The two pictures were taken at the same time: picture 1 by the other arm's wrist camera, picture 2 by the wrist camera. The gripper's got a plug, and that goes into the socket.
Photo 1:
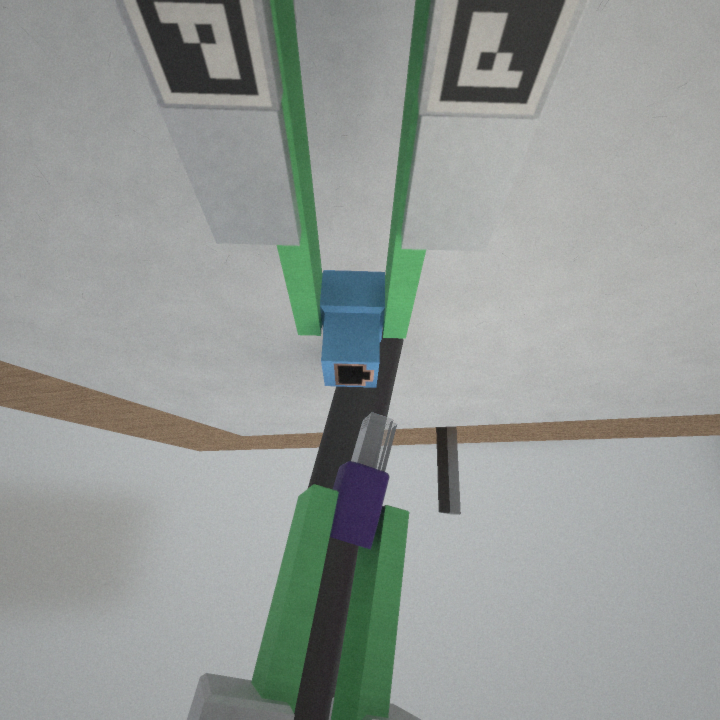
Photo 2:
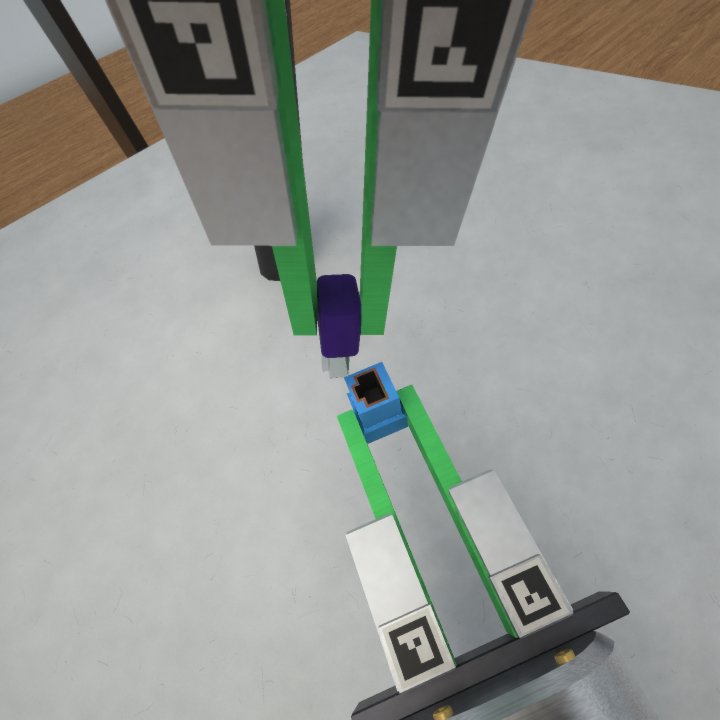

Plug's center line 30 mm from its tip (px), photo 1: (348, 524)
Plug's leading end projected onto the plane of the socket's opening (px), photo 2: (342, 377)
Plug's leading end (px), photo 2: (337, 365)
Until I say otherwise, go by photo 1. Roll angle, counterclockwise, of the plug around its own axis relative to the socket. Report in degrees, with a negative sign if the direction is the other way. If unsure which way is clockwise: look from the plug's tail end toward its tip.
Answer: -12
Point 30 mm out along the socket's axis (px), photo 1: (345, 481)
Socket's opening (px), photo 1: (350, 375)
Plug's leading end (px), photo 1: (377, 419)
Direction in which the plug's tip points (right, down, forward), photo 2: [-0.06, 0.62, 0.78]
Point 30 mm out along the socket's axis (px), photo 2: (359, 346)
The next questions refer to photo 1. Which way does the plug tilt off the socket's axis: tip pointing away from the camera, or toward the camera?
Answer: Toward
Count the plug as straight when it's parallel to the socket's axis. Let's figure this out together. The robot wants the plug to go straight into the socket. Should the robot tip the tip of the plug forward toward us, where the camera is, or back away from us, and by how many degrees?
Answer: Back away from us, 5 degrees.
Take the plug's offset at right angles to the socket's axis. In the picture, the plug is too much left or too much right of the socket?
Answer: Too much right
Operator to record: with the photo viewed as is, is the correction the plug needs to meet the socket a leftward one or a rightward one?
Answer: Leftward
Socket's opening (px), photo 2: (370, 387)
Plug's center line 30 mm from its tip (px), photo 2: (338, 303)
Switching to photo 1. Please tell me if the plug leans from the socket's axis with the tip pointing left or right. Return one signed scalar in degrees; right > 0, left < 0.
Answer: +15
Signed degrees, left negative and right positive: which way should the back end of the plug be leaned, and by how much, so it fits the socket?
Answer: +15°
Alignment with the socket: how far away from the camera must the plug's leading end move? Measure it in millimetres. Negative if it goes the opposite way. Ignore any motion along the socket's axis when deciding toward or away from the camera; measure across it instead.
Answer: -8.7
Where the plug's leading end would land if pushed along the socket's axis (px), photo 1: (377, 388)
